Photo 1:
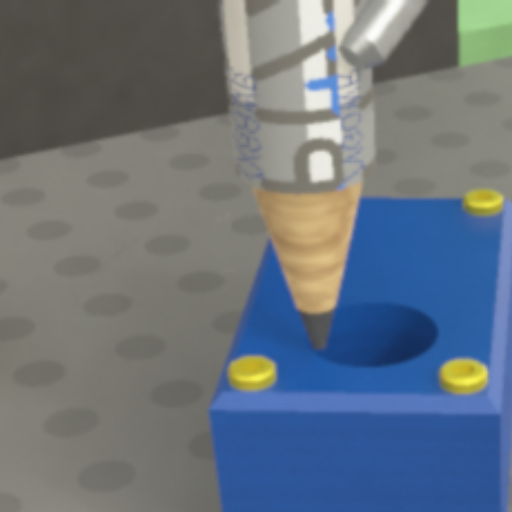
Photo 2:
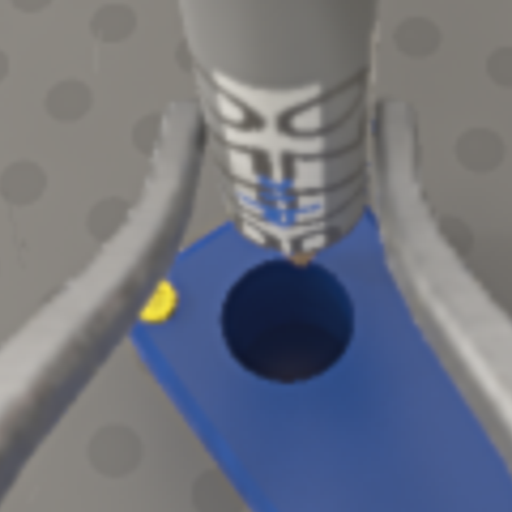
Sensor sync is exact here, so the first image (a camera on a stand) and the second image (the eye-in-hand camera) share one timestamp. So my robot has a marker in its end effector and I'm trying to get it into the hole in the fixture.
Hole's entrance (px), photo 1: (372, 333)
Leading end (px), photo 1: (319, 346)
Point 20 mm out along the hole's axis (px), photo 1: (364, 209)
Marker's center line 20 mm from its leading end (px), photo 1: (309, 218)
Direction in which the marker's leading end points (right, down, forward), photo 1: [-0.01, 0.81, 0.58]
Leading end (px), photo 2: (302, 260)
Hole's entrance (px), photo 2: (287, 319)
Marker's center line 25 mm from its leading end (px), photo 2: (296, 194)
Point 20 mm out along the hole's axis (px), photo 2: (281, 272)
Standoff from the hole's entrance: 1.2 mm
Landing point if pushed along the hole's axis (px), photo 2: (302, 262)
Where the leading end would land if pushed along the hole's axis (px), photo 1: (319, 353)
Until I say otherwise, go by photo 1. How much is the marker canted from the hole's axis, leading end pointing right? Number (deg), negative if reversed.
-1
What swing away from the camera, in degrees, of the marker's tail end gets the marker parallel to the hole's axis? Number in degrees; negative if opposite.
-1
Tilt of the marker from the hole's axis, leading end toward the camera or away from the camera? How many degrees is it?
1° toward
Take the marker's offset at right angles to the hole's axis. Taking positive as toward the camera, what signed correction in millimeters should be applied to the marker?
-4.8 mm
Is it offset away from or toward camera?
Toward
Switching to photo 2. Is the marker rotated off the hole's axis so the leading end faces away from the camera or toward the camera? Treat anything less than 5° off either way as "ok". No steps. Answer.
ok
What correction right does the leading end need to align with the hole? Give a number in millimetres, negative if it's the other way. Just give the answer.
-3.1
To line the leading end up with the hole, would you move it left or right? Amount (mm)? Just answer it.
3.1 mm left
